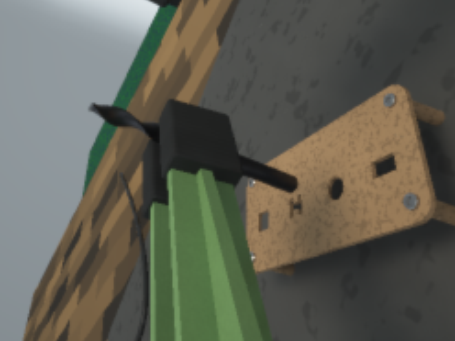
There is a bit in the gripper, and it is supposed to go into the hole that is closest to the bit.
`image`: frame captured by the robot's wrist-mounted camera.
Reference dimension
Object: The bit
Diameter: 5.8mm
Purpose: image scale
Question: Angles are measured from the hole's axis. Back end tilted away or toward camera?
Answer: toward

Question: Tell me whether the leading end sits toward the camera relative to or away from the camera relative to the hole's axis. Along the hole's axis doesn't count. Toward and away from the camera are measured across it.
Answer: Toward

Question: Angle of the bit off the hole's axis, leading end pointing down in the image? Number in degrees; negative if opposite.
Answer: 3

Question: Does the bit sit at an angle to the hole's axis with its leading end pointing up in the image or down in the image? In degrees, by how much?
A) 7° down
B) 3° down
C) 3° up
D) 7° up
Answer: B

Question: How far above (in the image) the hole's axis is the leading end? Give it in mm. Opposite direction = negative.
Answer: -3.1
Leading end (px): (293, 185)
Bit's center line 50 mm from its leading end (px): (154, 131)
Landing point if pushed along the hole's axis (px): (339, 200)
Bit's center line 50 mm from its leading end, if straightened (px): (150, 139)
